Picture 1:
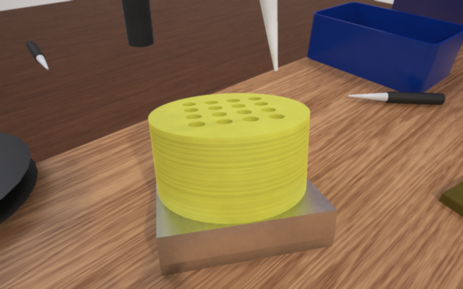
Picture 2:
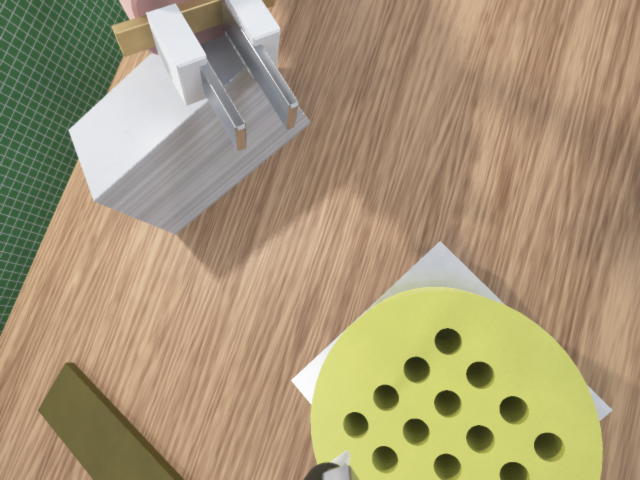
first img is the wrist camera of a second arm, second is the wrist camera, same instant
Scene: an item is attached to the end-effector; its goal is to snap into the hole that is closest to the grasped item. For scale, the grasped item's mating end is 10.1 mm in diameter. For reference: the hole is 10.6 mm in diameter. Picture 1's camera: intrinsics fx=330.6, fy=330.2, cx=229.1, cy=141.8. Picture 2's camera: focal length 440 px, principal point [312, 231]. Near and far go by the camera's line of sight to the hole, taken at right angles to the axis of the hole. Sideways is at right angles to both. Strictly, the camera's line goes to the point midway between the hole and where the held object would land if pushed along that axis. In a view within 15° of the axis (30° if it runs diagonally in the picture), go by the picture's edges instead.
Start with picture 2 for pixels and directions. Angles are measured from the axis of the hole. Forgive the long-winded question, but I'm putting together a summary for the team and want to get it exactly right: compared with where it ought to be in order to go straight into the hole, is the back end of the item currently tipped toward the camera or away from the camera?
Toward
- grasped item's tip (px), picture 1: [276, 70]
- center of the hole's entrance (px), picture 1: [276, 116]
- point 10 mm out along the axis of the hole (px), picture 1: [276, 101]
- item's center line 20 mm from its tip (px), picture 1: [272, 37]
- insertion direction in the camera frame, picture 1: [0.04, 0.93, 0.36]
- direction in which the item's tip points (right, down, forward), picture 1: [0.17, 0.87, 0.46]
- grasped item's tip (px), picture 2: [346, 453]
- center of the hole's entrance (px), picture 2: [355, 425]
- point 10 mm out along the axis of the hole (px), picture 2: [352, 433]
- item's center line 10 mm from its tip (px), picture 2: [343, 460]
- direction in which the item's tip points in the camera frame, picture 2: [0.18, 0.26, 0.95]
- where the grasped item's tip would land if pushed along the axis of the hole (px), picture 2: [357, 425]
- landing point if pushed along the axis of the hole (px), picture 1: [275, 116]
